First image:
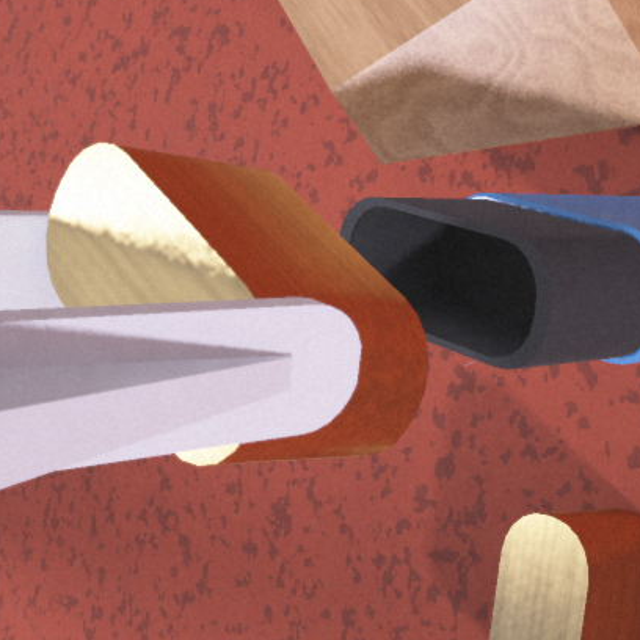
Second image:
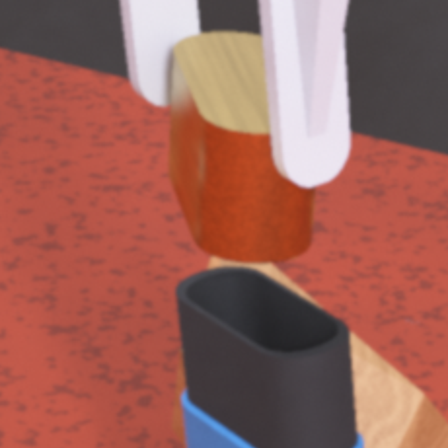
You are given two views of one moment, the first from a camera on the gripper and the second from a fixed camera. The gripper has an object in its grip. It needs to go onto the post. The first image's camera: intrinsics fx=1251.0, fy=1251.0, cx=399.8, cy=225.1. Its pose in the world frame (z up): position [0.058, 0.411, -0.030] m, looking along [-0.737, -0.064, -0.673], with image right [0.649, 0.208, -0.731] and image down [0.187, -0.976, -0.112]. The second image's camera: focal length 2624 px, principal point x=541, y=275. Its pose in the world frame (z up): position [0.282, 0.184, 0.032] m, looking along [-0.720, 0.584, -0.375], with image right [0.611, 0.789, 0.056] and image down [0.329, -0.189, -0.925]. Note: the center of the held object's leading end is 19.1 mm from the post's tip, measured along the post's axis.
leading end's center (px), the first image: x=306, y=304
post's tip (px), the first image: x=434, y=278
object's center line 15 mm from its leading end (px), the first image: x=199, y=297
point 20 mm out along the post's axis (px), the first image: x=301, y=283
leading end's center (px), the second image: x=238, y=207
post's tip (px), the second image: x=260, y=310
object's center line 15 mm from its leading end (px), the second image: x=243, y=120
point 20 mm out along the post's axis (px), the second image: x=250, y=197
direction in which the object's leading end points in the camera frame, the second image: [-0.10, 0.89, 0.44]
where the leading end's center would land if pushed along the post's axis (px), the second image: x=248, y=314
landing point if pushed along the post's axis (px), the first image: x=431, y=297

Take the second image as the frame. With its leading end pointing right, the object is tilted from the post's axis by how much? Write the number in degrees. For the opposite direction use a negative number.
-8

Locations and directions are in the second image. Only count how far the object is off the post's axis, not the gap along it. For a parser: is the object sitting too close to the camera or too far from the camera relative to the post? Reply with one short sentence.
It is too close to the camera.

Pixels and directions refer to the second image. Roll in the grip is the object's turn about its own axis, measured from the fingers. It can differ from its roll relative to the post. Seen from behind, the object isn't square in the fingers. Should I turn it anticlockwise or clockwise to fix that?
anticlockwise

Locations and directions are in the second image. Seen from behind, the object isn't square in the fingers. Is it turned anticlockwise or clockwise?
clockwise

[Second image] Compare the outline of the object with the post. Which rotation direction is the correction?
Counterclockwise

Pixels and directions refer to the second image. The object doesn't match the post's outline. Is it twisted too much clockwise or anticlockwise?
clockwise

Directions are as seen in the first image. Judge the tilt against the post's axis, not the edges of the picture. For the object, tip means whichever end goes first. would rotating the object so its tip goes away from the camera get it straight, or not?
no

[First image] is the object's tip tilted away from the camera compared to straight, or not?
yes

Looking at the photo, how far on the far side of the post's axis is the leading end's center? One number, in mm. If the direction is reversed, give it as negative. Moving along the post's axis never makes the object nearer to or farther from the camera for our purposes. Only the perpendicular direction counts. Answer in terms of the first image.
0.6

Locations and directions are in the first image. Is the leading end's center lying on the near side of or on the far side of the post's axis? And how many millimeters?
0.6 mm to the far side
